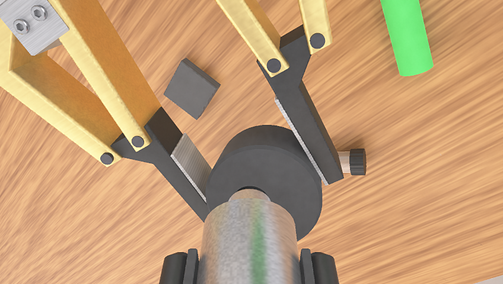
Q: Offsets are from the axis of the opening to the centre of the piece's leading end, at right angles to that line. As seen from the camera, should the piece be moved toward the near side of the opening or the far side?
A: far

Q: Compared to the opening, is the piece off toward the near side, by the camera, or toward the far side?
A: Toward the near side, 12 mm.

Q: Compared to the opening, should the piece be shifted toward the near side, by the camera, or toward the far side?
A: Toward the far side, 12 mm.

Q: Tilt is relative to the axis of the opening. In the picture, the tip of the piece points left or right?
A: left

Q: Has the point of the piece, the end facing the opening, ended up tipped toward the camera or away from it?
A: Toward the camera

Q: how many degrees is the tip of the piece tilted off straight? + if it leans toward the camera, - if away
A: +15°

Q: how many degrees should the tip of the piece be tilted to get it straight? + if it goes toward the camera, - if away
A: -15°
